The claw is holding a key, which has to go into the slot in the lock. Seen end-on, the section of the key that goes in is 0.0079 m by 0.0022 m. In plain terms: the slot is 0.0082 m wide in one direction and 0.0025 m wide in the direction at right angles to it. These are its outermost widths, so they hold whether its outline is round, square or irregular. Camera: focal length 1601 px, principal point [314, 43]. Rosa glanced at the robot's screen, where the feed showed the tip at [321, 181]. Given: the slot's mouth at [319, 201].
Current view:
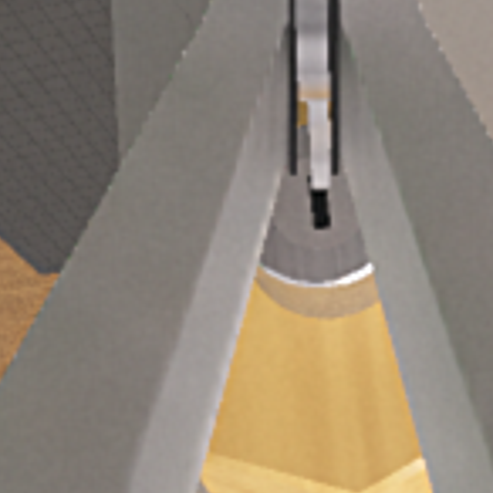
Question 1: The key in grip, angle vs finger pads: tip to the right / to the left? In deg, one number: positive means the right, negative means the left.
1
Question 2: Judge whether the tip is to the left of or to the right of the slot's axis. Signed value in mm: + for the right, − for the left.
0.9
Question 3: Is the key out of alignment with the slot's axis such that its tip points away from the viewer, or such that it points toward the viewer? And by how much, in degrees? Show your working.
If it were straight, the key would be seen about 24° from end-on
It's seen about 34° from end-on
Its tail end leans 34 - 24 = 10° away from the viewer, so its tip points toward the viewer
So: Toward, 10 degrees
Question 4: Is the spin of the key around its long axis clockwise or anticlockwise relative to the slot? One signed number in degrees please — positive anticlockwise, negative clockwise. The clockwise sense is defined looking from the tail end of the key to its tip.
-5
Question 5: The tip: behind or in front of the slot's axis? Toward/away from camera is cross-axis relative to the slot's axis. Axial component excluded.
In front
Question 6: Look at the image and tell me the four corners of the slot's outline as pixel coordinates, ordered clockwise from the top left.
[307, 175], [325, 173], [331, 228], [313, 230]
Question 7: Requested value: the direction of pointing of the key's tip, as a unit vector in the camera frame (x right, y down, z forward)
[0.03, 0.62, 0.78]
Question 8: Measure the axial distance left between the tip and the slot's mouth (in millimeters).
15.0 mm
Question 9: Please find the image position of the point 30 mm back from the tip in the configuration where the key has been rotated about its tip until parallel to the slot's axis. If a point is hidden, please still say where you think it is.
[294, 74]
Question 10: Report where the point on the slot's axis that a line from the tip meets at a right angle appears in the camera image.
[307, 156]
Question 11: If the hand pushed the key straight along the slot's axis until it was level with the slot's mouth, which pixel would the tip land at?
[331, 225]
